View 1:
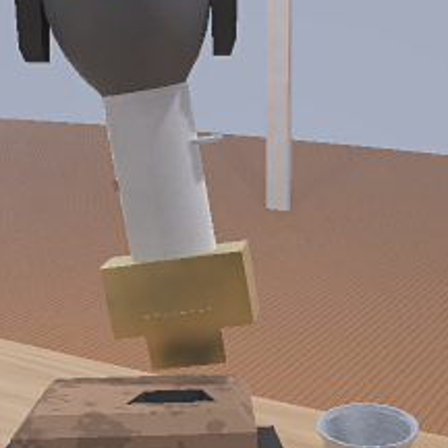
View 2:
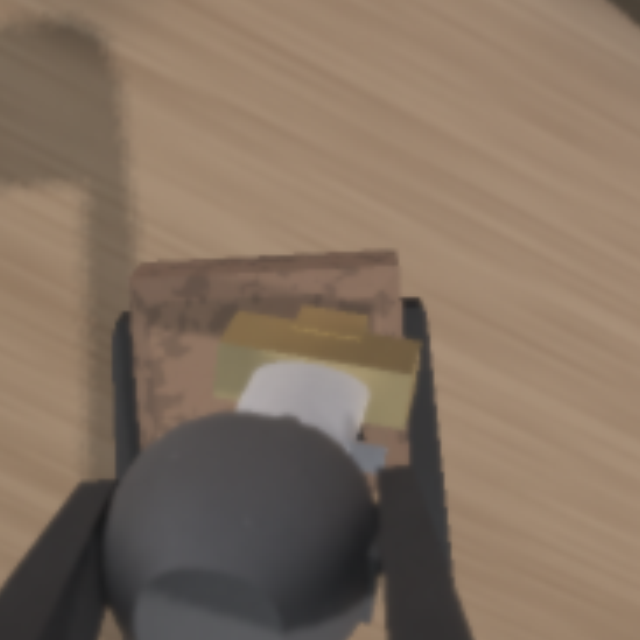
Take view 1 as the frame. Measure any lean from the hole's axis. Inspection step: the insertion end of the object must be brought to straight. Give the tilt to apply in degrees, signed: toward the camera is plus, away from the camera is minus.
7°

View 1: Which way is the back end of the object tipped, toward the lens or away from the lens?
Toward the lens

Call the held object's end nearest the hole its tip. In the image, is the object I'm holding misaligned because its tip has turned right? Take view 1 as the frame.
Yes

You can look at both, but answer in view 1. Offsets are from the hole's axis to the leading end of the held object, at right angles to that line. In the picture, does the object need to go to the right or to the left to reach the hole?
It needs to go to the left.

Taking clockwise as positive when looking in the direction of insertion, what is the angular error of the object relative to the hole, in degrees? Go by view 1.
11°

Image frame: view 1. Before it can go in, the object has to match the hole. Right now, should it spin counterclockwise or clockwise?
counterclockwise

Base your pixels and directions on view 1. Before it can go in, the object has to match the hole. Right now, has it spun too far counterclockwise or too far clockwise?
clockwise

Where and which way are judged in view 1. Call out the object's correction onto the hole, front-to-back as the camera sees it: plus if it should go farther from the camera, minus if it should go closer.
-9.3 mm

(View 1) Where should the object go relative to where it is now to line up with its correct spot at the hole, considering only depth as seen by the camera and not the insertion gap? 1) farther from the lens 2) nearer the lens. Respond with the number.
2
